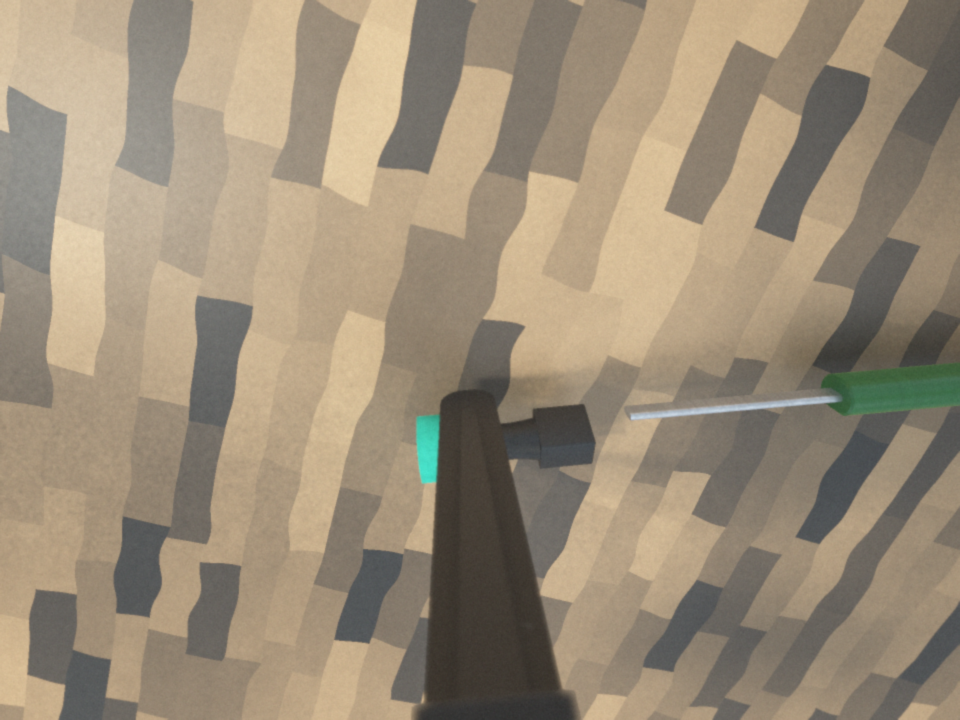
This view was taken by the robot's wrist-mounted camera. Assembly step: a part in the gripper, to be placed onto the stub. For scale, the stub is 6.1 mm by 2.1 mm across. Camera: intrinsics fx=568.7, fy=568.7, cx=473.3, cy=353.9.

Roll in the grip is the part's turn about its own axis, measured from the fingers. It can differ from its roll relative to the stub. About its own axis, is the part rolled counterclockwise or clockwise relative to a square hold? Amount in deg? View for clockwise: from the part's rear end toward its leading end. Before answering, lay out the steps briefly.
Across its leading end, its midline runs from (582, 414) to (594, 454)
Square in the fingers, that would run from (582, 421) to (595, 446)
So it's rolled about 23° clockwise
=> Clockwise, 23 degrees

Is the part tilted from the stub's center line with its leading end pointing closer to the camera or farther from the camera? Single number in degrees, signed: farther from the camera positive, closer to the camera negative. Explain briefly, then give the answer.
If it were straight, the part would be seen about 78° from end-on
It's seen about 78° from end-on
Its rear end leans 78 - 78 = 0°
=> 0

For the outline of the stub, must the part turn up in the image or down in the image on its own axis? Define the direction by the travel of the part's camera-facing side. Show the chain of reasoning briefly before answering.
Across its leading end, its midline runs from (582, 414) to (594, 454)
Matched to the stub, that would run from (582, 421) to (595, 446)
So it's rolled about 23° down in the image
=> Up

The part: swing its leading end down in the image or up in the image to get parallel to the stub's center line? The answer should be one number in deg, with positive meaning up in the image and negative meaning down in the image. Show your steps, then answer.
Leading end at (588, 433)
30 mm back along its center line: (476, 444)
If it were straight, that would be at (476, 443)
The difference has a component of 0.8 px down in the image
At about 3.81 px/mm, that's 0.8 / 3.81 = 0.2 mm
Its rear end leans asin(0.2 / 30) = 0° that way
=> 0

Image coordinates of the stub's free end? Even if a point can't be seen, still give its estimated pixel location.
(627, 413)

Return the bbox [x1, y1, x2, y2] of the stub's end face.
[624, 406, 631, 420]

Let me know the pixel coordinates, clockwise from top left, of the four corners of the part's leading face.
(584, 402), (596, 442), (592, 464), (581, 424)

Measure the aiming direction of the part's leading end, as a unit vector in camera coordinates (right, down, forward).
[1.00, -0.09, 0.03]

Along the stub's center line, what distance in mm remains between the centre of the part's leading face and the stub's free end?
11.2 mm

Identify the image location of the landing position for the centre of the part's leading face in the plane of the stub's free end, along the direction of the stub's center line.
(629, 429)
